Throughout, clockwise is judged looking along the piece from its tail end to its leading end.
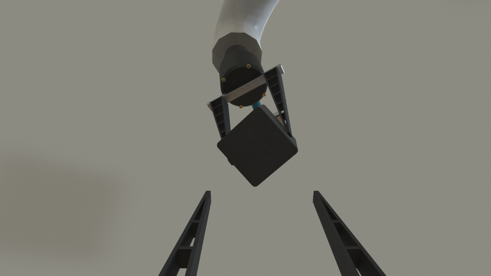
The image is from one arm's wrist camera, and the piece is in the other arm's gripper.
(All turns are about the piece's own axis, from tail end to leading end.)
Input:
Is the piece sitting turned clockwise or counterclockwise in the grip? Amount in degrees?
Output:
15.3° clockwise
